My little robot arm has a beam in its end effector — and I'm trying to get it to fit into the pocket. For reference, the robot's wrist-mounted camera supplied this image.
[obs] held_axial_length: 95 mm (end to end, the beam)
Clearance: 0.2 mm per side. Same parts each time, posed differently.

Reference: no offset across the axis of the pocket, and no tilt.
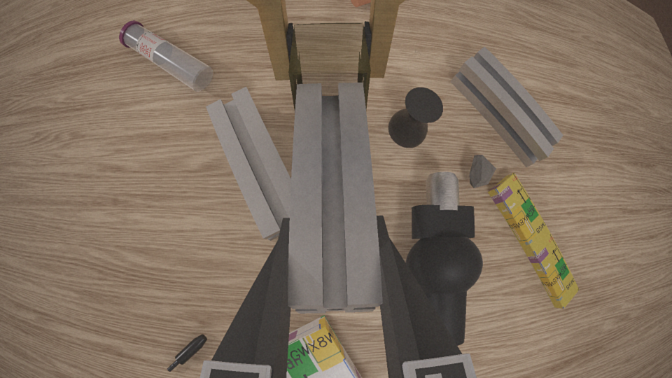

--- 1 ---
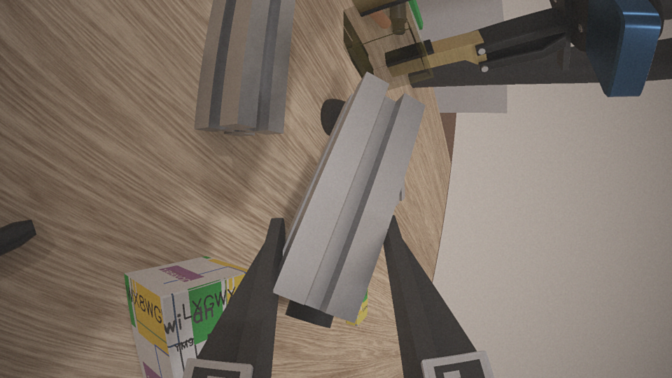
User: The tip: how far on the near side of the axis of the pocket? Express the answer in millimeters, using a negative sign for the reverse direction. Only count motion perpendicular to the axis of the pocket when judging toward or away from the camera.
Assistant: -2.4

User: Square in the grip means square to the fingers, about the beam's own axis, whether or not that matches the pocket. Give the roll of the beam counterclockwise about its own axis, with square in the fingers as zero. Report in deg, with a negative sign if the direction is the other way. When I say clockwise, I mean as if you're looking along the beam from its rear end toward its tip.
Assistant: -19
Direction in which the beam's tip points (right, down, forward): [0.35, -0.87, 0.33]

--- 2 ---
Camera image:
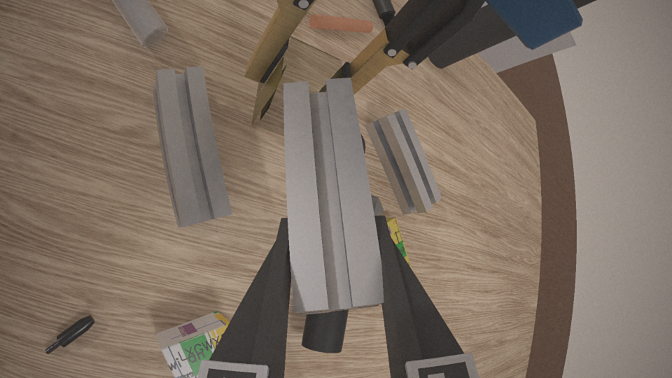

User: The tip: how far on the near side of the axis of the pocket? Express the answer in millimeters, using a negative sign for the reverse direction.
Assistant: 18.8

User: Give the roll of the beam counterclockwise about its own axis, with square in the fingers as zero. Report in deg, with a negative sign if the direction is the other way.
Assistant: 0
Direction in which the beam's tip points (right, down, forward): [-0.10, -0.91, 0.40]

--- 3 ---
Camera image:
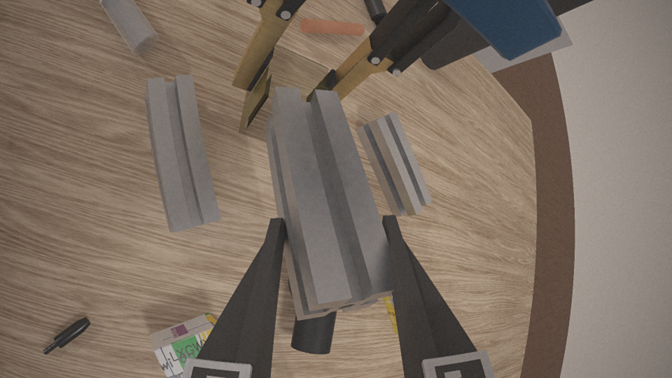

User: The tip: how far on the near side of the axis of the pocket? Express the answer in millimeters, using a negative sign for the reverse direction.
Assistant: 17.9

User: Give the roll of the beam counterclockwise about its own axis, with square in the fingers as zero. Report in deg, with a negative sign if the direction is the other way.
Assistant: -19
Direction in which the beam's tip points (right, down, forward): [-0.23, -0.85, 0.48]

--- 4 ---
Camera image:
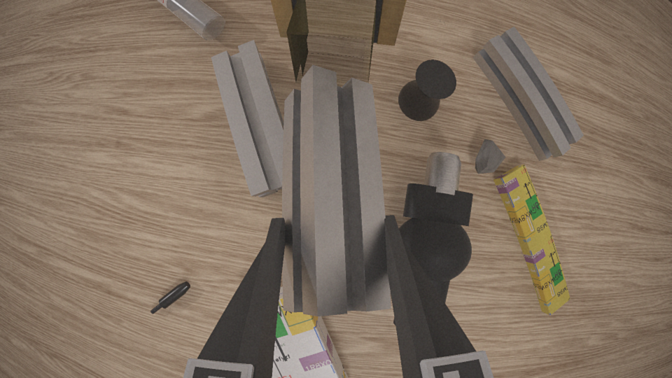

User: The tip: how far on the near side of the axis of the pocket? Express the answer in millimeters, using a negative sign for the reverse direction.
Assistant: -5.8

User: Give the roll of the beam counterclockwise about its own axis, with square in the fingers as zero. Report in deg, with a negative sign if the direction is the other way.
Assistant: -30
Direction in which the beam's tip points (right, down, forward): [-0.04, -0.96, 0.29]

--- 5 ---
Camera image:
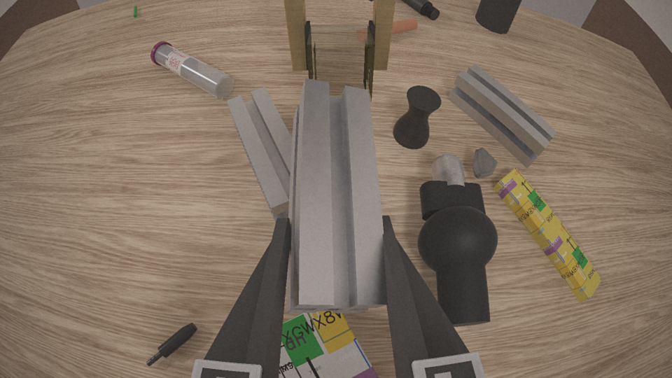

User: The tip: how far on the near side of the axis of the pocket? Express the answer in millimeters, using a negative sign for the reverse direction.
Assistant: -0.9

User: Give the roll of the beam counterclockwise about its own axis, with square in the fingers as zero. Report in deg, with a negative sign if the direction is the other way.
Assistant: -16
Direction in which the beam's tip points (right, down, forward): [-0.03, -0.89, 0.45]

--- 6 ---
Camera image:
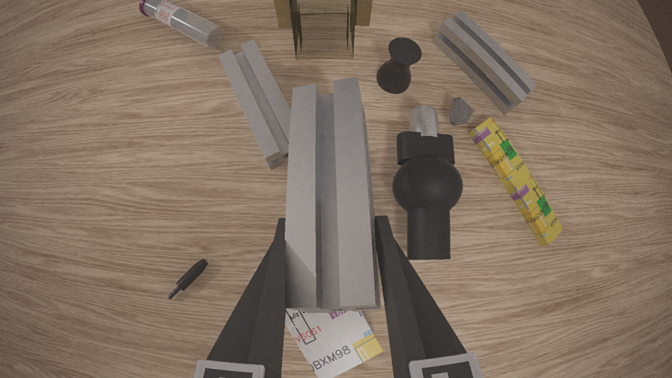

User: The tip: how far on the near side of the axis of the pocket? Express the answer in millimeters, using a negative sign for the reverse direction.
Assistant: 1.6

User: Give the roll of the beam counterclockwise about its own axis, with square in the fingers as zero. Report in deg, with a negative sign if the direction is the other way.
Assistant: 11
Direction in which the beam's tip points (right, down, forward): [-0.03, -0.90, 0.43]

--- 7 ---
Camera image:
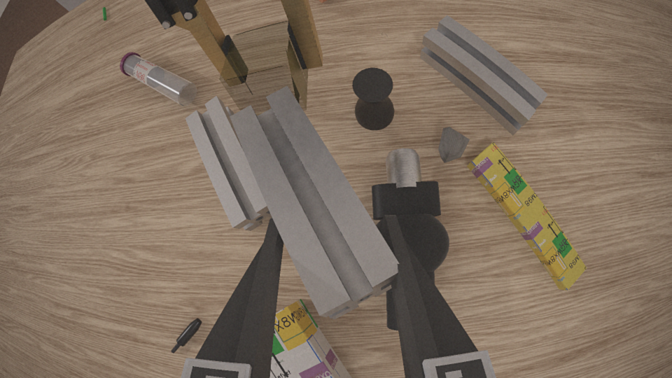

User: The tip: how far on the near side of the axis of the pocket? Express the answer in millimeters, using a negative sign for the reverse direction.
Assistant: 5.8

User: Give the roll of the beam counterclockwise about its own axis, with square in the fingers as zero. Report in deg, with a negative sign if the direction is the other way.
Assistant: 10
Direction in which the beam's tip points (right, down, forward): [-0.46, -0.77, 0.44]
